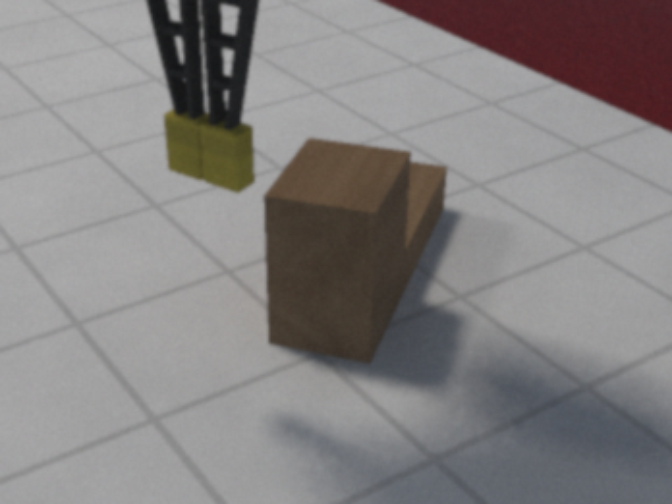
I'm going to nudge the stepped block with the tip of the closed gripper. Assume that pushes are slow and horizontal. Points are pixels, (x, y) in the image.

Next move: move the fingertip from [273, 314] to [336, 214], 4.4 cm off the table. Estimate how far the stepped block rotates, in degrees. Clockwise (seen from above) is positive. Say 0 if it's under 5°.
0
